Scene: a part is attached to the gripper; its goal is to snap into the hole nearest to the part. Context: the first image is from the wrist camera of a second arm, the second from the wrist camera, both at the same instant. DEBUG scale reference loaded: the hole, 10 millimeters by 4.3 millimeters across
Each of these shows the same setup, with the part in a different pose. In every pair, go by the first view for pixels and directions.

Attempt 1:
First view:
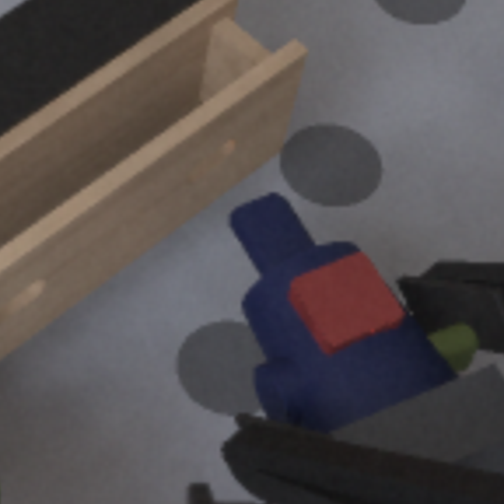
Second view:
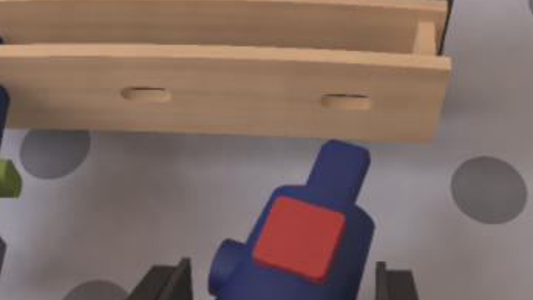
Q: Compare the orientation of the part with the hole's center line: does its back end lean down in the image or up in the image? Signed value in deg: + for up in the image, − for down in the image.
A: -14

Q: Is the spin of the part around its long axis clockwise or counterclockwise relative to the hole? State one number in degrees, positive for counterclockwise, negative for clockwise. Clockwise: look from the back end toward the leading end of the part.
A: 3

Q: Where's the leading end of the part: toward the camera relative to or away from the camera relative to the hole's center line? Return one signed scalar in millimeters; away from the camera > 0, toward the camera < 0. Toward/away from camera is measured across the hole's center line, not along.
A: 2.4
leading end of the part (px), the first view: [253, 205]
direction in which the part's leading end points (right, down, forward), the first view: [-0.41, -0.81, 0.42]

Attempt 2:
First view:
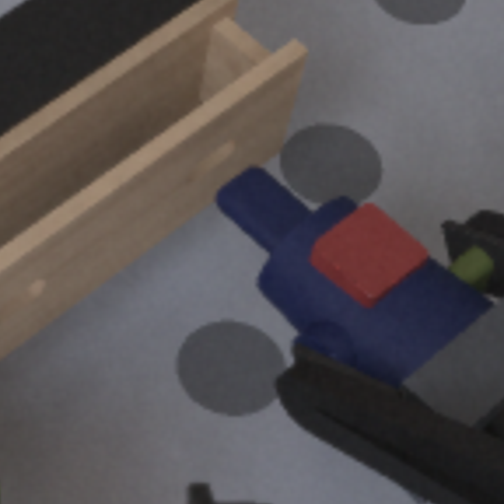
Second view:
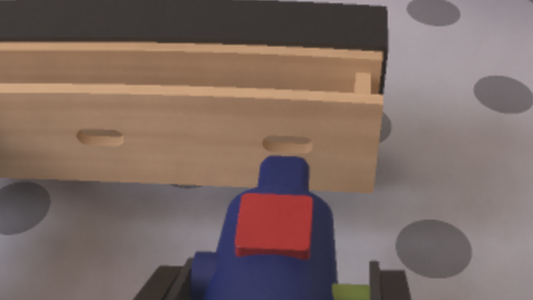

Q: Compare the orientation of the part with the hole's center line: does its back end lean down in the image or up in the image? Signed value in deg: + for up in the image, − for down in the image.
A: 0

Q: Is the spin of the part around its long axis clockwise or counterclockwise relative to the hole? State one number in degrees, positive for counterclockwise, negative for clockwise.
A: 0

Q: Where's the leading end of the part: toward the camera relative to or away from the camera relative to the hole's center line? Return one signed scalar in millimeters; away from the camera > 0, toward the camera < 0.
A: 0.1
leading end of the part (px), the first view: [234, 182]
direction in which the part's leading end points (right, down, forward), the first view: [-0.66, -0.67, 0.34]

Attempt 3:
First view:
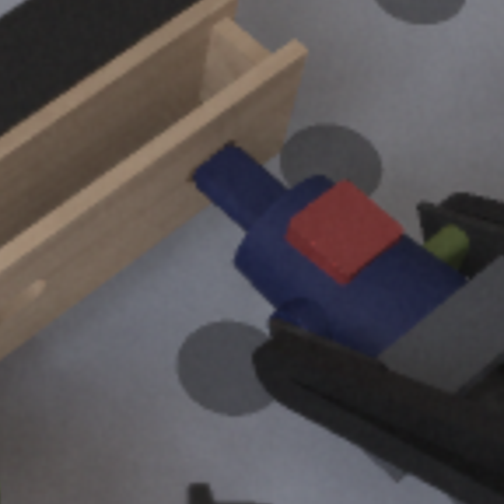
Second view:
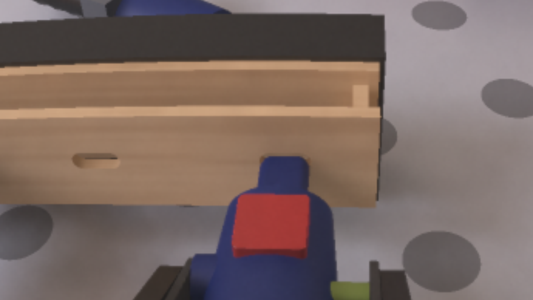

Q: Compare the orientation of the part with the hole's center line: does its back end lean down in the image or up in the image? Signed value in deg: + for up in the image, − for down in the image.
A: 0

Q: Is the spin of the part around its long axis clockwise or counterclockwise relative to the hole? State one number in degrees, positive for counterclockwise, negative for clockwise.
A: 0

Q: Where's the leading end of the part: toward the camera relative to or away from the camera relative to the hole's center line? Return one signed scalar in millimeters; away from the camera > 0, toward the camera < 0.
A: 0.0
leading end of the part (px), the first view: [212, 162]
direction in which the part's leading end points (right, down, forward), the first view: [-0.66, -0.67, 0.34]
